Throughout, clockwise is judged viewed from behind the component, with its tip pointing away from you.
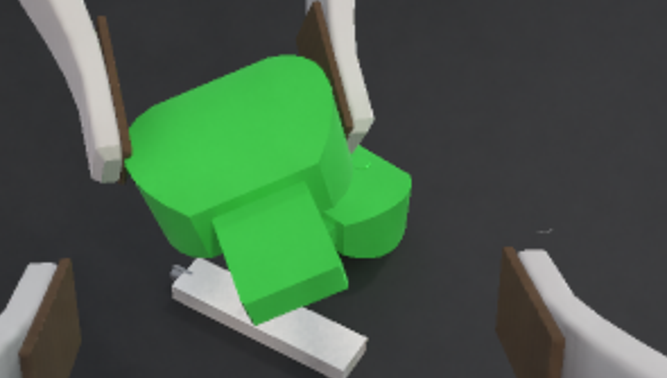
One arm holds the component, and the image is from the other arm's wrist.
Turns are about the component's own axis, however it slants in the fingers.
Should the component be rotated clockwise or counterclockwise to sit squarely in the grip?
counterclockwise
